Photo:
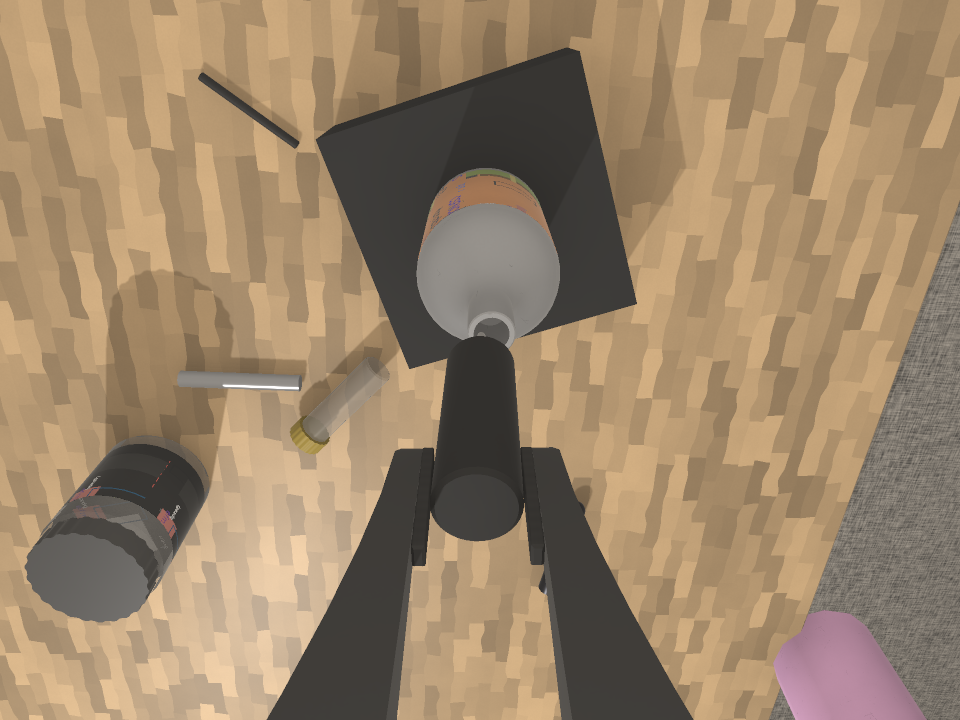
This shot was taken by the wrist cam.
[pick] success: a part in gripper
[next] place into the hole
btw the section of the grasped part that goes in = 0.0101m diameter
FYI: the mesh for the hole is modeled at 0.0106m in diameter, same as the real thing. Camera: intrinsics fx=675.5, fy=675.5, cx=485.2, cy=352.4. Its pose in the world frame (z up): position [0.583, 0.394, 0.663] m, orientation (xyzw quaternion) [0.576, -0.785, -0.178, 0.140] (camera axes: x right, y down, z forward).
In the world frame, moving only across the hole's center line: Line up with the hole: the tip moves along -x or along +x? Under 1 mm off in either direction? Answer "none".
-x
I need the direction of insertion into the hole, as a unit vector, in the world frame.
[0.00, 0.00, -1.00]
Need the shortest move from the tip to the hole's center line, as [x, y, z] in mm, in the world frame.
[-2.3, -2.5, 0.0]
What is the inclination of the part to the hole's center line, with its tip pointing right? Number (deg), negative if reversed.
1
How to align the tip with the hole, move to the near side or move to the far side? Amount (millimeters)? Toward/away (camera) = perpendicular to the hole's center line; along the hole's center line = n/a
Far side, 2 mm
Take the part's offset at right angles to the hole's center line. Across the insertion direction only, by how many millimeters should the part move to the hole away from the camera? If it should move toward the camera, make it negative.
+2 mm
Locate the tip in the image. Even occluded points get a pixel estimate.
[481, 335]
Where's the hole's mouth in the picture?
[491, 334]
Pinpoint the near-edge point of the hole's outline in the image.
[491, 317]
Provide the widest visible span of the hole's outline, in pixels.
36 px
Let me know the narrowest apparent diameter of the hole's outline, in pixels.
32 px
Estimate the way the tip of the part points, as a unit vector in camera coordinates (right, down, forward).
[0.01, -0.45, 0.89]
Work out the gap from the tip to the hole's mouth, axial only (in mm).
4 mm
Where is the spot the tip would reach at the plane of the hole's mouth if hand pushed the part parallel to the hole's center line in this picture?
[481, 329]
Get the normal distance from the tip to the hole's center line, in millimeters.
3 mm
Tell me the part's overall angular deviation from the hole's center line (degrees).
1°
